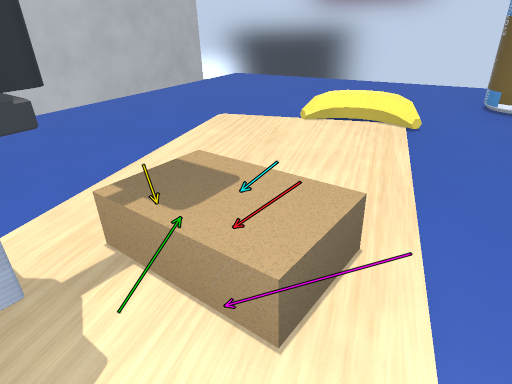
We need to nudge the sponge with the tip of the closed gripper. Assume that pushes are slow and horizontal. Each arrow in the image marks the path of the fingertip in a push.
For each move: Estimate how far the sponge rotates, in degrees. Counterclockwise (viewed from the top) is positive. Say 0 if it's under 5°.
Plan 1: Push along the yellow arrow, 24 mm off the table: 15
